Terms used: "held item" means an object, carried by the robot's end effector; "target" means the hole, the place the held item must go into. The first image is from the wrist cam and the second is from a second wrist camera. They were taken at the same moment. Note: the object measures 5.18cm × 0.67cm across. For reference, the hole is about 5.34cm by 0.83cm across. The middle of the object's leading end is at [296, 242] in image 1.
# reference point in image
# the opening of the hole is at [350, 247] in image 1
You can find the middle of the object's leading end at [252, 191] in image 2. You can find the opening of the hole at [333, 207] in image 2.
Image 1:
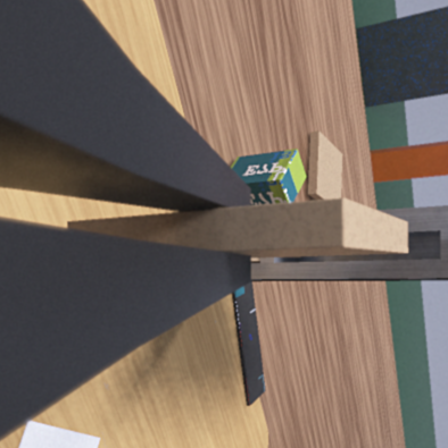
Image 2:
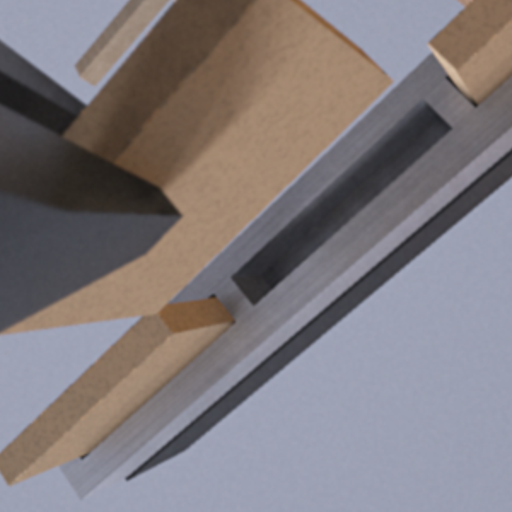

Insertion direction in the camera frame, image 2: [0.48, -0.01, 0.88]
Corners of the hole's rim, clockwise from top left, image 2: [230, 277], [423, 98], [453, 128], [253, 306]
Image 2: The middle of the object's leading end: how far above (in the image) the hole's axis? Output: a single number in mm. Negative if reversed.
0.3
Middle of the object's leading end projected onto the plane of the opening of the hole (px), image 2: [329, 205]
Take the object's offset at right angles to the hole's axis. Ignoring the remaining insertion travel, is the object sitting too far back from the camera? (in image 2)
Yes.
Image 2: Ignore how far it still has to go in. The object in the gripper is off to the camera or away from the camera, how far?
Away from the camera, 1.1 mm.
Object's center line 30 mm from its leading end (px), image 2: [155, 175]
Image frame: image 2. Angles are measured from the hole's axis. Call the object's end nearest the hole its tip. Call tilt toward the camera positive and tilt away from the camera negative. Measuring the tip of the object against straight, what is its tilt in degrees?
+2°
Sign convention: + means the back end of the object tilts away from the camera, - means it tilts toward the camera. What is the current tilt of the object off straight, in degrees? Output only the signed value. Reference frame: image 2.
+2
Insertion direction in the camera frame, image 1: [0.48, -0.01, 0.88]
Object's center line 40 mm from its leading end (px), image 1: [207, 234]
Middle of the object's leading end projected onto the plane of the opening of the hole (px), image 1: [352, 251]
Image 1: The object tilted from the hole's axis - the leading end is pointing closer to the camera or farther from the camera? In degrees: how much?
Farther, 2°
